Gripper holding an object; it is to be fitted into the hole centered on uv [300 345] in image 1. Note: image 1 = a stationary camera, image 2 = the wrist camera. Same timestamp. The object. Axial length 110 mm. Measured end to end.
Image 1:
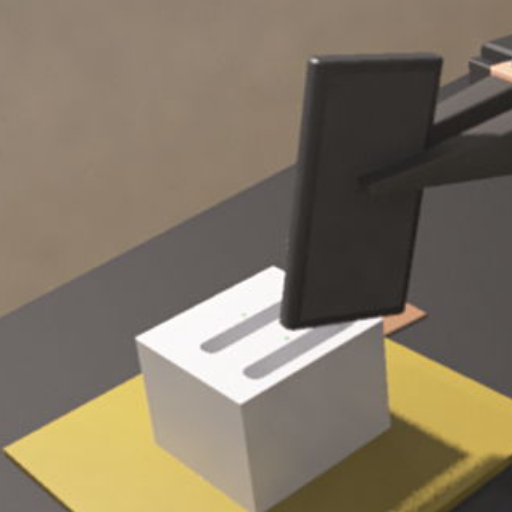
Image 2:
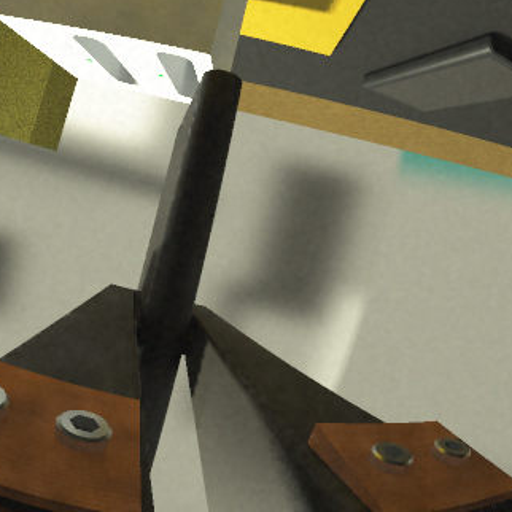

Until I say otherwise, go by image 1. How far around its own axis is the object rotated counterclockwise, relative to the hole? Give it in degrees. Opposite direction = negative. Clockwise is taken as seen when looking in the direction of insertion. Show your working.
Across its tip, its midline runs from [283, 327] to [399, 309]
Matched to the hole, that would run from [292, 334] to [389, 303]
So it's rolled about 13° clockwise
Answer: -13

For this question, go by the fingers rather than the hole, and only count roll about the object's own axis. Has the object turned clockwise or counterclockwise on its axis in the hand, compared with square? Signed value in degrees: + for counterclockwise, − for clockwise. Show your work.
Across its tip, its midline runs from [283, 327] to [399, 309]
Square in the fingers, that would run from [283, 327] to [399, 309]
So it's rolled about 0°
Answer: 0

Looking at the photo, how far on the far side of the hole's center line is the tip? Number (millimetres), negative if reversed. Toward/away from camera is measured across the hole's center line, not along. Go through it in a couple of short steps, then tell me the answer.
Image 1: tip at [343, 318], hole at [300, 345]
Image 2: tip at [204, 109], hole at [184, 80]
Let g be the gap along the axis, d the offset away from image 1's camera, and s the offset to the right in image 1
s ≈ 18.6 mm
In image 1 it looks 9.3 mm out along the axis: 0.84 g + 0.55 d - 0.01 s = 9.3
In image 2 it looks 8.8 mm across the axis (right is positive): -0.87 d + 0.5 s = 8.8
Solving: g = 10.9 mm, d = 0.6 mm
Answer: 0.6

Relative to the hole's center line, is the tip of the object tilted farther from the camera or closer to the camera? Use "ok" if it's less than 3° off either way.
closer

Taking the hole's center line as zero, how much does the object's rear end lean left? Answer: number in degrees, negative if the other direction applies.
-11
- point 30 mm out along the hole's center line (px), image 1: [293, 283]
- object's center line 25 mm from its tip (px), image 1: [350, 262]
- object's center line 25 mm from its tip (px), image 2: [187, 184]
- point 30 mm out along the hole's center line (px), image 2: [162, 161]
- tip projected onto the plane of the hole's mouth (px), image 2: [213, 76]
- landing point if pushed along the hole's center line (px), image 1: [344, 340]
